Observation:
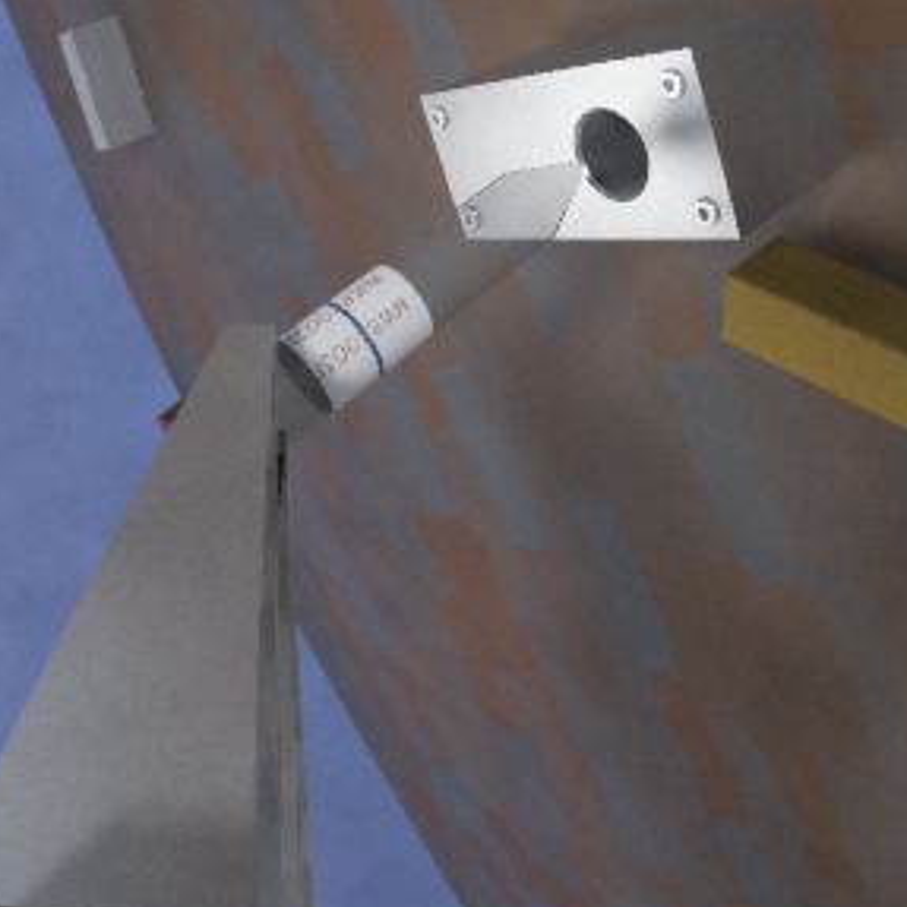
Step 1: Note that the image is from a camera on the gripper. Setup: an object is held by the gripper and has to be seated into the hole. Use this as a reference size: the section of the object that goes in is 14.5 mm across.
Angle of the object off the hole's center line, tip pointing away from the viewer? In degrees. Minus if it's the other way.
-8
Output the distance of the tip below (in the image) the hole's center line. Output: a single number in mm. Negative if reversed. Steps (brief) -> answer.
Tip at (575, 169), hole at (610, 155)
Gap along the axis ≈ 10.7 mm
Pushed straight in, it lands at (612, 150)
Its miss has a component of 3.2 px toward the top of the picture
Scale that way ≈ 5.27 px/mm
Offset = 3.2 / 5.27 = 0.6 mm
Answer: -0.6
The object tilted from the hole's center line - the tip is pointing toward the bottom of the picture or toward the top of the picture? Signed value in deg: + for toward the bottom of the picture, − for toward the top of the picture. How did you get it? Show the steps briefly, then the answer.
Tip at (575, 169)
50 mm back along its center line: (369, 327)
If it were straight, that would be at (361, 280)
The difference has a component of 46.6 px toward the bottom of the picture
At about 6.27 px/mm, that's 46.6 / 6.27 = 7.4 mm
Its tail end leans asin(7.4 / 50) = 9° that way, so its tip points toward the top of the picture
Answer: -9
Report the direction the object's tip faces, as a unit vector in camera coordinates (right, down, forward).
[0.74, -0.54, 0.40]
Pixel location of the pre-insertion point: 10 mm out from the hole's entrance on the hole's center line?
(575, 173)
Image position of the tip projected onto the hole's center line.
(573, 174)
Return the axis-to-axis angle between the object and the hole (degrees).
12°
